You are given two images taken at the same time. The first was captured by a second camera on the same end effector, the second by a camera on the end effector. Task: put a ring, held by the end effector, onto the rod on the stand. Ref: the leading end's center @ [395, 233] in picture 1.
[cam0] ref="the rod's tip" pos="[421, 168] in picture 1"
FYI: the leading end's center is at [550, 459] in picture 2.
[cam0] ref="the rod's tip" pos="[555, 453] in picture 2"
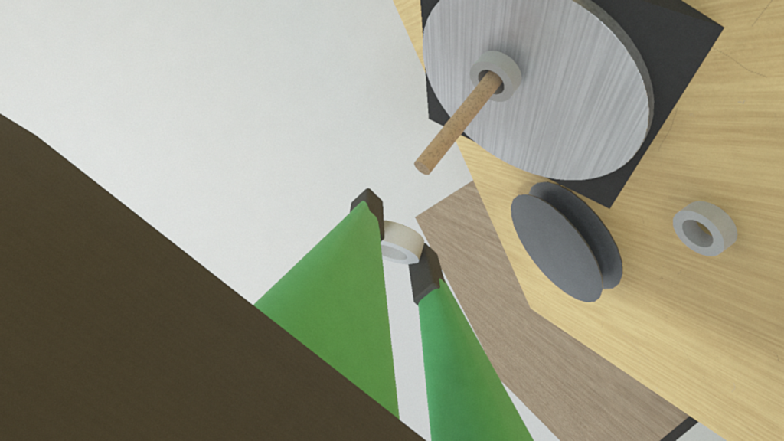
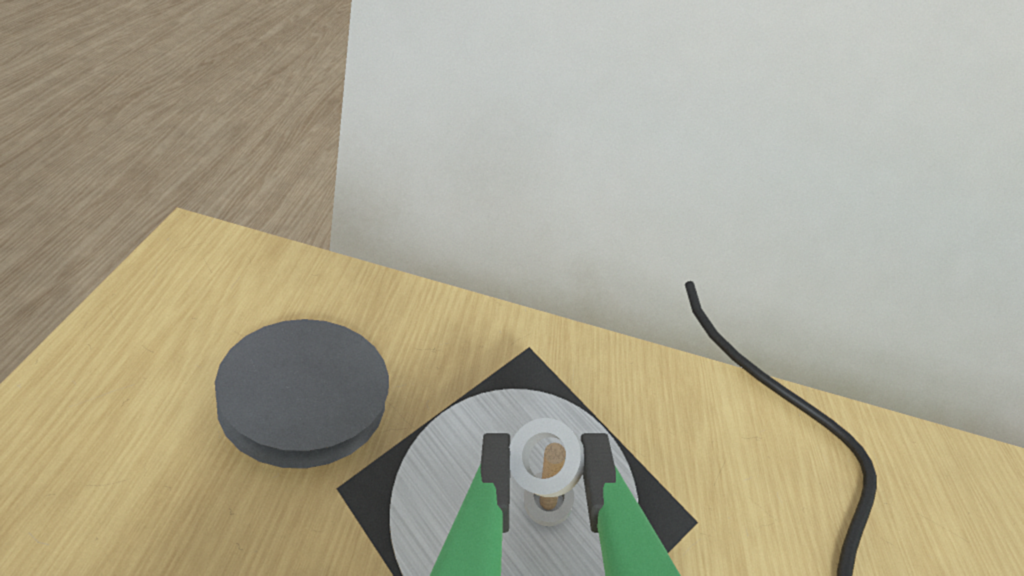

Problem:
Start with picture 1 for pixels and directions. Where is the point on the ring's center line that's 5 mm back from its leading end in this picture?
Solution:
[391, 246]
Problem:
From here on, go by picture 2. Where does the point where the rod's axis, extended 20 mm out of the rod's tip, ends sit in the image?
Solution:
[558, 430]
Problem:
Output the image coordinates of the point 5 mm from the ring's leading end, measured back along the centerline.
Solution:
[545, 456]
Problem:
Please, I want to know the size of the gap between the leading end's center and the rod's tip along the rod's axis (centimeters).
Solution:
3.0 cm
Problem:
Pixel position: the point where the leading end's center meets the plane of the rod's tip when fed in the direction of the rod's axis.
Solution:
[546, 490]
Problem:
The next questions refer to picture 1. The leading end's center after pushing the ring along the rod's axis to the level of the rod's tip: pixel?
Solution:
[444, 169]
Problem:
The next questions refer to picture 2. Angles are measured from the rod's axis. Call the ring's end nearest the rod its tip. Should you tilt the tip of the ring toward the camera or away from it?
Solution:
toward
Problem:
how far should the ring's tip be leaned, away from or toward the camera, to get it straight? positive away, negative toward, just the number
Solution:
-12.2°
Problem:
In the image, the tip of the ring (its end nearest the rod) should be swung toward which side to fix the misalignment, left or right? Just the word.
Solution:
left
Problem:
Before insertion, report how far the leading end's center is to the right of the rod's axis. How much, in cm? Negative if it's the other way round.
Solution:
-0.1
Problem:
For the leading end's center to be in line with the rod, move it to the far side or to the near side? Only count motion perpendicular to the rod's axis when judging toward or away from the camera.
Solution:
far side
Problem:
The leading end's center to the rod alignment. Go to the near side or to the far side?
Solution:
far side
